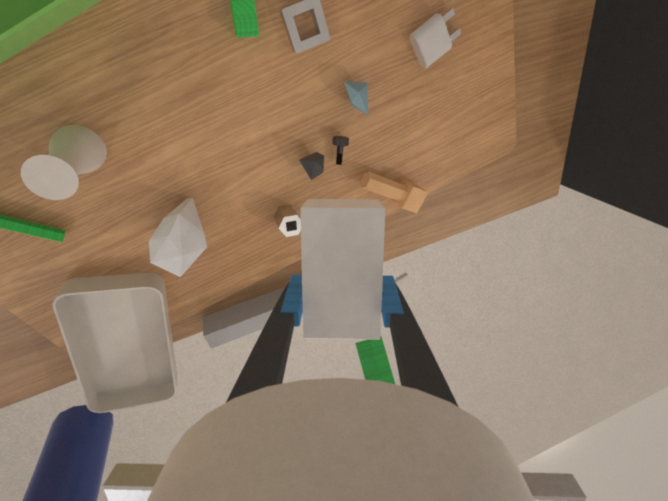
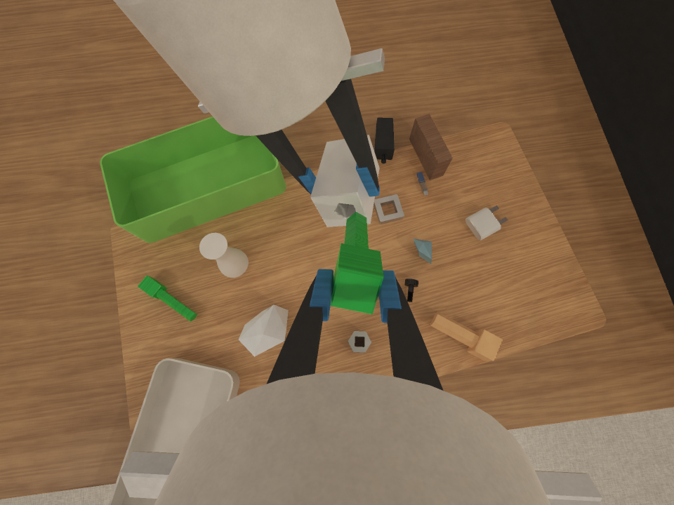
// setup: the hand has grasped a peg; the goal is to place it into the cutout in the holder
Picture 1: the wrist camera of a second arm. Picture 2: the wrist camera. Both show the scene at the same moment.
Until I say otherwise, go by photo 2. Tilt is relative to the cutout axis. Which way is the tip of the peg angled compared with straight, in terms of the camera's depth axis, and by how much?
Away from the camera, 32.9°
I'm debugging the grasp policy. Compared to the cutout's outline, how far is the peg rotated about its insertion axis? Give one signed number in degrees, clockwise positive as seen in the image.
27.0°
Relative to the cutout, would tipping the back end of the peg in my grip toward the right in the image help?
No
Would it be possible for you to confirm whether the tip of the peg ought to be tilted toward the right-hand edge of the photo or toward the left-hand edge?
It ought to be tilted toward the right-hand edge.
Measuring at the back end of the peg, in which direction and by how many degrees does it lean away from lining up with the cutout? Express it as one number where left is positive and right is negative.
-2.6°
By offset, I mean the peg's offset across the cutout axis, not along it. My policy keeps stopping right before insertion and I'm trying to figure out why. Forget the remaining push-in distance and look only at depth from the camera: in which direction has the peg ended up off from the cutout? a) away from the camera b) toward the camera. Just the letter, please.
b
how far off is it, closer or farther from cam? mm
closer, 2.4 mm
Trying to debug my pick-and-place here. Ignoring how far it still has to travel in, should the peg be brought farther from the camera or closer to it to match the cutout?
Farther
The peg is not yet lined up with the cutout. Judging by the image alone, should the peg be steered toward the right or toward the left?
Toward the left
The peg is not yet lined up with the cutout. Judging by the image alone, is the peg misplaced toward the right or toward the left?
Toward the right
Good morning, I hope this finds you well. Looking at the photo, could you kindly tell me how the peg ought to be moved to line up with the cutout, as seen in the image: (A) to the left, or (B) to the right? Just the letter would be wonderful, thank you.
A
